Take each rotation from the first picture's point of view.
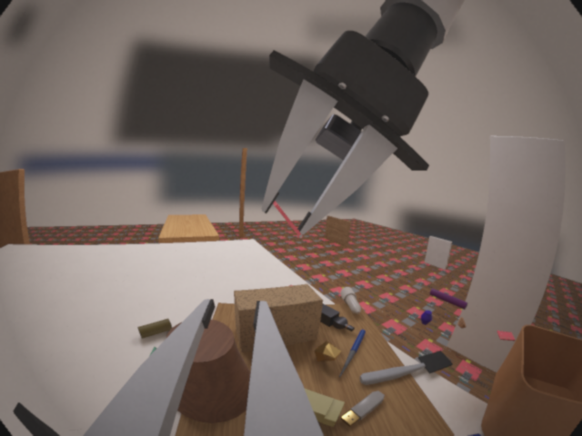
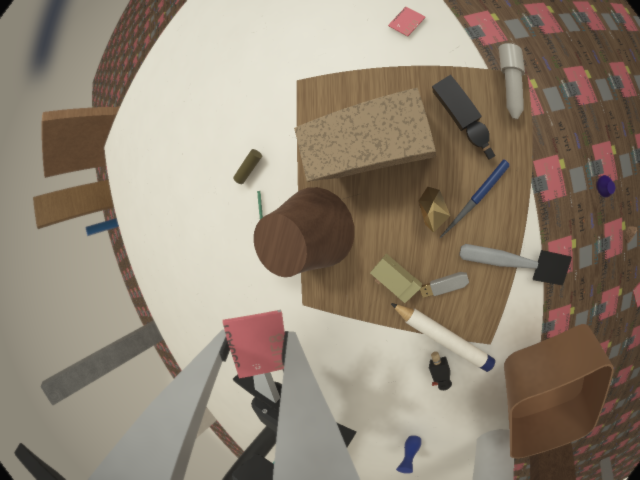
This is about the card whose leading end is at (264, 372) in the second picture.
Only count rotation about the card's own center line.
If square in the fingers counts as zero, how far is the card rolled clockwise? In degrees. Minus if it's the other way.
20

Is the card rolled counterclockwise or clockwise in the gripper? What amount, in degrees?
Clockwise, 20°

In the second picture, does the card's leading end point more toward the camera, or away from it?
Away
